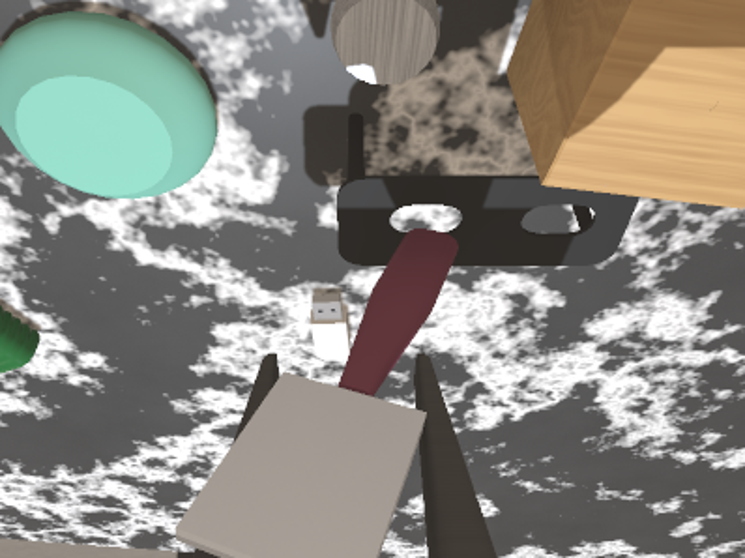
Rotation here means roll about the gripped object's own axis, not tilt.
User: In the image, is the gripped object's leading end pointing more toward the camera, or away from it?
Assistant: Away
